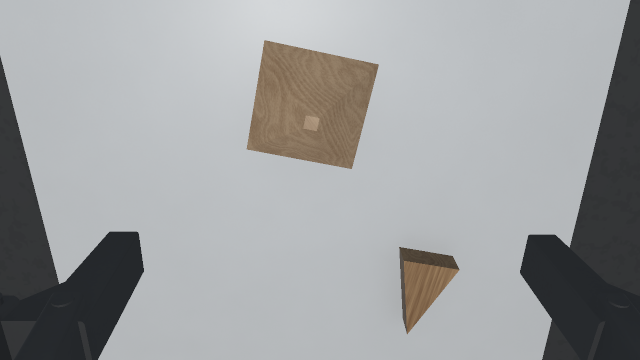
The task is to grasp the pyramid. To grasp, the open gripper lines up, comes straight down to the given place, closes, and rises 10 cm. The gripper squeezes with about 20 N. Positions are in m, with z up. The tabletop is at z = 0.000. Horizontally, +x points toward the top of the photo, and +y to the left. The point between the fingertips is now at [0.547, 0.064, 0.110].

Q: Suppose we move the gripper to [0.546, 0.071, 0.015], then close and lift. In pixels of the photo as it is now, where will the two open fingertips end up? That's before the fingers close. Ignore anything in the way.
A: [188, 142] and [425, 145]

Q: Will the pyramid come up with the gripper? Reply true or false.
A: false

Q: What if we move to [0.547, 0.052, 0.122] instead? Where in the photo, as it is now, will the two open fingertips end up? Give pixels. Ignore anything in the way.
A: [176, 276] and [587, 278]

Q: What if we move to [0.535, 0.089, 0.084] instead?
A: [95, 240] and [417, 242]

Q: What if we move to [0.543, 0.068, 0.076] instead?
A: [161, 209] and [472, 212]
